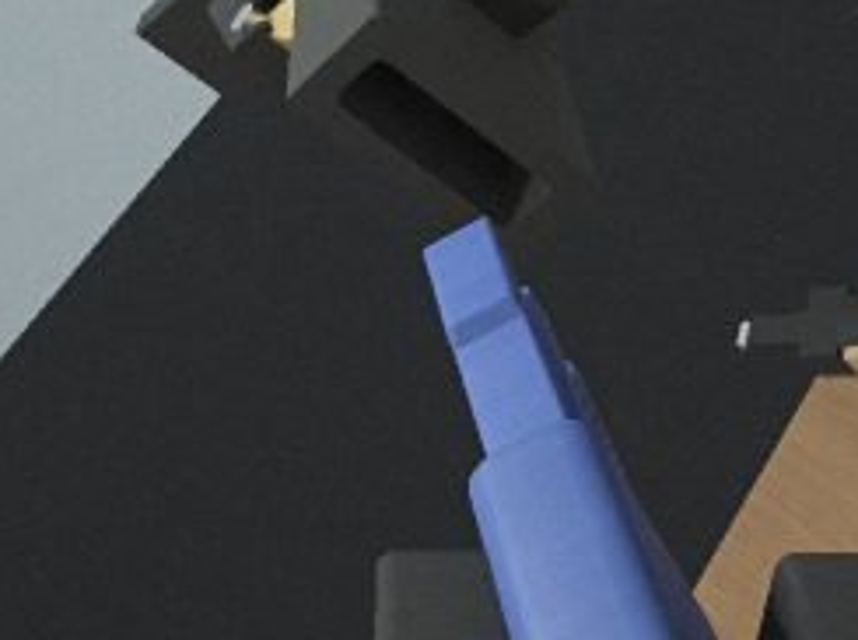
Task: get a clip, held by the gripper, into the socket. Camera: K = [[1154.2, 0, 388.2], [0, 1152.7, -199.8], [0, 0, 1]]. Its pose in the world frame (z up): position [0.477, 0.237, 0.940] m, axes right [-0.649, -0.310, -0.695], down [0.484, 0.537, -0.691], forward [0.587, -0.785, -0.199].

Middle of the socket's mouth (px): [445, 146]
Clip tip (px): [505, 315]
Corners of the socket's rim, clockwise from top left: [331, 100], [378, 55], [555, 190], [507, 231]
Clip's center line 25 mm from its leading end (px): [609, 595]
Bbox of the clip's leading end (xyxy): [421, 215, 581, 408]
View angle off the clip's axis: 47°
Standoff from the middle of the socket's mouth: 19.6 mm
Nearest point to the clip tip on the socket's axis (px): [463, 291]
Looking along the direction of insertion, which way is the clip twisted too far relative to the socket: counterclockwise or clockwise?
clockwise
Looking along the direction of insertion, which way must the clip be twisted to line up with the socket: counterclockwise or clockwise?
counterclockwise
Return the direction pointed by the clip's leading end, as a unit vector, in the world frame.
[0.50, -0.85, 0.19]
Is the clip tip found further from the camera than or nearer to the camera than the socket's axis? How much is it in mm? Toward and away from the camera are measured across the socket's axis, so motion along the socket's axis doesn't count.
Further, 3.3 mm
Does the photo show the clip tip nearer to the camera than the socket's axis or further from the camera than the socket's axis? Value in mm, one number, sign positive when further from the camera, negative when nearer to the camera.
3.3
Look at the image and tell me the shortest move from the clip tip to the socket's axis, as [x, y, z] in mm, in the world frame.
[0.5, 0.6, 4.6]
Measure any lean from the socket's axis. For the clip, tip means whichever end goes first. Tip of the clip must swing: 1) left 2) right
2
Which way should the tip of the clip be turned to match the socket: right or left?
Right
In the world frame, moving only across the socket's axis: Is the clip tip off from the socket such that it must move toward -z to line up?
No
